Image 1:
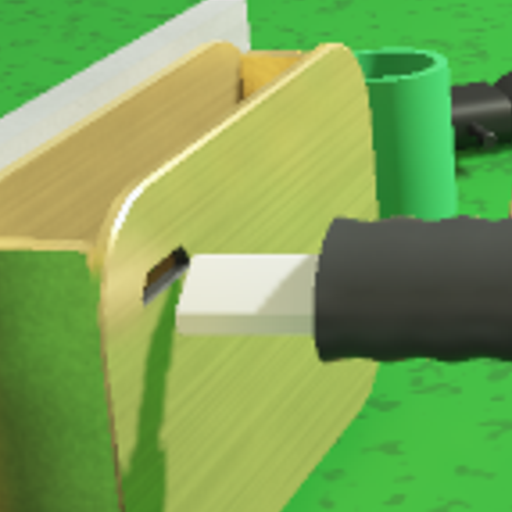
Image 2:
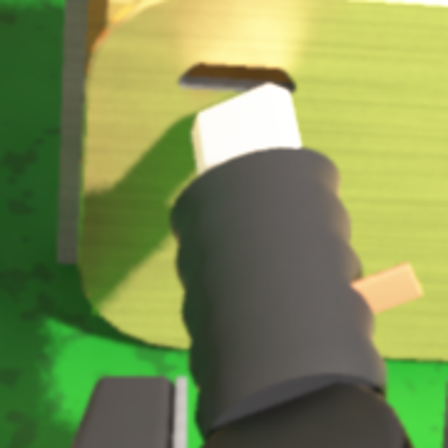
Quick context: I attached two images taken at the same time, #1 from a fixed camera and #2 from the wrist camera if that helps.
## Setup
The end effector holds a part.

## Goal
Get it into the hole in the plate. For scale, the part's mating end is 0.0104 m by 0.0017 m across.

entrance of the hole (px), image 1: [165, 272]
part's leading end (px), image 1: [186, 289]
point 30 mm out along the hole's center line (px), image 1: [453, 284]
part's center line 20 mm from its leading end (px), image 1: [380, 288]
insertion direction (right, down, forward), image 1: [-0.98, -0.03, 0.20]
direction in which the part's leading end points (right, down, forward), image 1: [-0.99, 0.01, 0.14]
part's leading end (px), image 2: [236, 105]
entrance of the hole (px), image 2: [238, 78]
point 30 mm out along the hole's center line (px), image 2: [251, 284]
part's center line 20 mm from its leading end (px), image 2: [260, 235]
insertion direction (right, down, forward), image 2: [-0.03, -0.76, 0.65]
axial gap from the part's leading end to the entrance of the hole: 2.0 mm
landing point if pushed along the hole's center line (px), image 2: [235, 92]
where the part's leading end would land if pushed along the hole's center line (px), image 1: [167, 289]

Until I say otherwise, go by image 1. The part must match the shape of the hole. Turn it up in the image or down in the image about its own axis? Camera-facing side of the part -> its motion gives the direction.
up

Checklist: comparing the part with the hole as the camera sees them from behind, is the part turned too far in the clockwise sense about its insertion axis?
No

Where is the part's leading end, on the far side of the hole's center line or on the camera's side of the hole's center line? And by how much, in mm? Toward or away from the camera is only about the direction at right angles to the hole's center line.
0.6 mm to the far side

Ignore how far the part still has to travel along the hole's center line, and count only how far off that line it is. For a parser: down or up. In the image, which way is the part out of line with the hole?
down

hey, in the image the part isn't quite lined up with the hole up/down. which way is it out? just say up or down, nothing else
down

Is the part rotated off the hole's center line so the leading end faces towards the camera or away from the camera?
towards

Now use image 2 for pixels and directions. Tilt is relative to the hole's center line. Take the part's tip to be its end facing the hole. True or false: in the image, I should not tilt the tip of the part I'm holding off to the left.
True
